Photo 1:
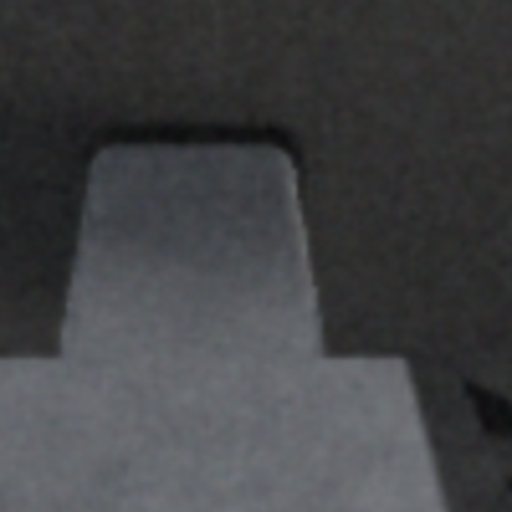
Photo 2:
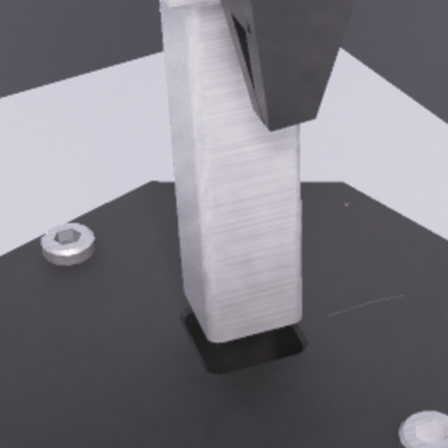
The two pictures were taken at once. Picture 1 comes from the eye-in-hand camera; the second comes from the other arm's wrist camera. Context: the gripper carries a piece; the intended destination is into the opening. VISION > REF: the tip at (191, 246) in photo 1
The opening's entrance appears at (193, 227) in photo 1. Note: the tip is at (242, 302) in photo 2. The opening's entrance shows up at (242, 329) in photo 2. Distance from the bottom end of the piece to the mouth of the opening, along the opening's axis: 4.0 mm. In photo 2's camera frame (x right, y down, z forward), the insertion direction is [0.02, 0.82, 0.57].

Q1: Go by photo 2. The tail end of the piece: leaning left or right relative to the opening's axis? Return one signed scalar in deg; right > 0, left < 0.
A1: 0
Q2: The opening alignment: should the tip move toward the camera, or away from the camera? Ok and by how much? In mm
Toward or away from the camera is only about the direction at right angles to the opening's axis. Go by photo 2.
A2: toward, 0.1 mm
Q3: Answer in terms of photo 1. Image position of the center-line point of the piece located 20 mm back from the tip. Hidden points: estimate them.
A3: (191, 365)
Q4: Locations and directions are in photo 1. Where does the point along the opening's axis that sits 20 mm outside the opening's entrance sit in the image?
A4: (193, 338)
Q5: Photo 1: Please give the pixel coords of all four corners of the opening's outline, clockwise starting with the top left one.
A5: (92, 128), (294, 128), (294, 327), (93, 327)
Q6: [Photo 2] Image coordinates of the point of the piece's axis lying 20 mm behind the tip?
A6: (235, 157)
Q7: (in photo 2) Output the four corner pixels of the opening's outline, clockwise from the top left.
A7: (181, 311), (272, 288), (307, 348), (211, 373)
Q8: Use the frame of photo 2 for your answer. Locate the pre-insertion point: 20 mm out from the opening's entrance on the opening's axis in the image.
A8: (236, 189)
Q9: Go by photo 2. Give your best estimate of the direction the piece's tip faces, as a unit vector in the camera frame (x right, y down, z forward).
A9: [0.02, 0.82, 0.57]
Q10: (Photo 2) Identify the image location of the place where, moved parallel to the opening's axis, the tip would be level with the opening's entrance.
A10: (243, 328)
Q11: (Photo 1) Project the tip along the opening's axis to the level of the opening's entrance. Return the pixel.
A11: (191, 226)
